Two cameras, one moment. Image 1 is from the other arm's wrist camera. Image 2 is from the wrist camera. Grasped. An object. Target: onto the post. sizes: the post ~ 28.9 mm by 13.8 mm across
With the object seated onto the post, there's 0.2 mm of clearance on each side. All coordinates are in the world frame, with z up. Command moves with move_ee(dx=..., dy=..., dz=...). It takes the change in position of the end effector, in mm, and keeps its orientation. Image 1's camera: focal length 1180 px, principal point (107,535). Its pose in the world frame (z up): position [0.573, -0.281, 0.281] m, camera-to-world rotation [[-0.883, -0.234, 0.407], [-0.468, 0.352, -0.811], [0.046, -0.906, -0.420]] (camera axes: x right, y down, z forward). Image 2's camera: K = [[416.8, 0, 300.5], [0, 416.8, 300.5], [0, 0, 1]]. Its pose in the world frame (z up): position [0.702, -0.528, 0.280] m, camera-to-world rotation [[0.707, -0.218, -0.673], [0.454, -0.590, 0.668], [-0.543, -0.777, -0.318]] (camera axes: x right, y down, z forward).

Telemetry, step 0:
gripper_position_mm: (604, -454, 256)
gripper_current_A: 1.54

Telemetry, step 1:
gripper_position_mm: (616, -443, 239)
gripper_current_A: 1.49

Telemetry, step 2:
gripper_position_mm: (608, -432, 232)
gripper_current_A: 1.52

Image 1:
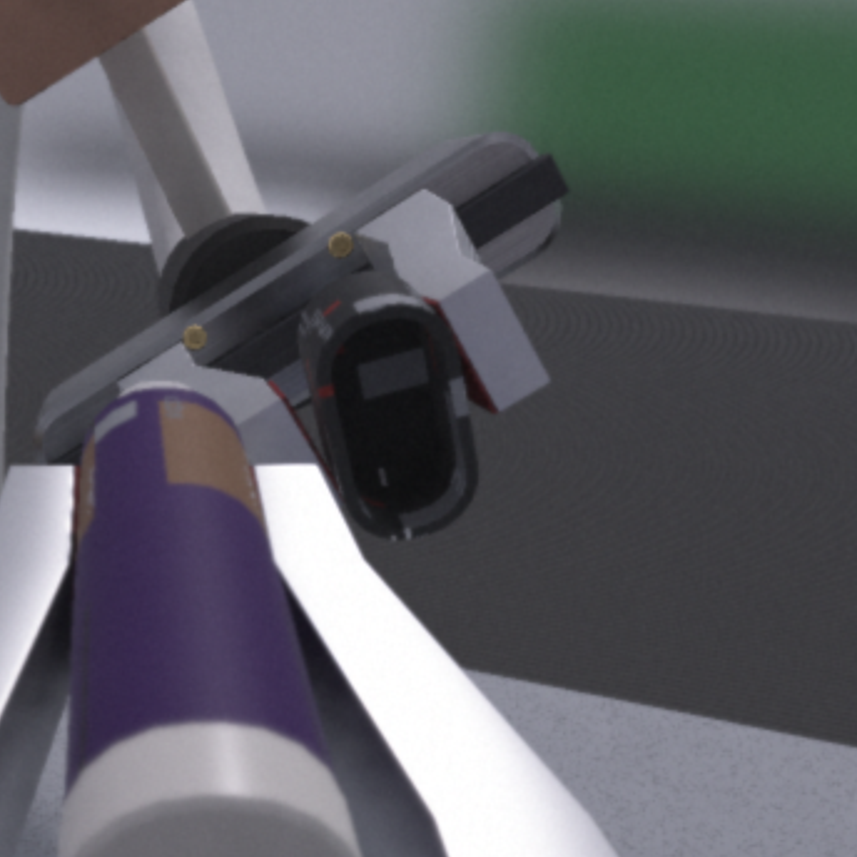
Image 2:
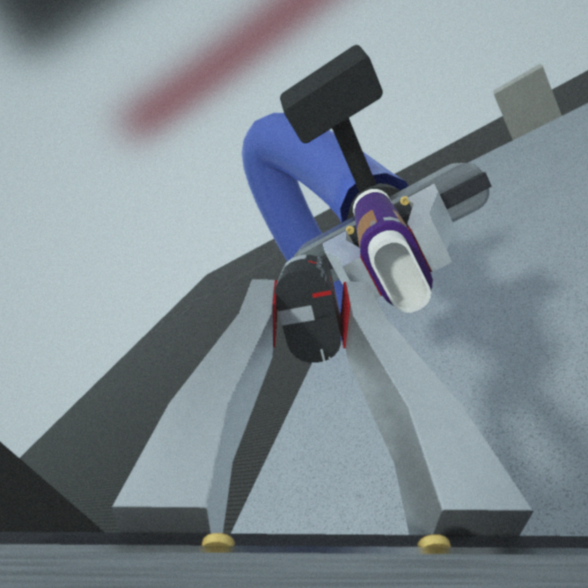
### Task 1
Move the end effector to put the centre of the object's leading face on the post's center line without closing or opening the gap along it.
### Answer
move_ee(dx=27, dy=14, dz=-9)

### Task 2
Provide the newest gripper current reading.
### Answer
1.52 A
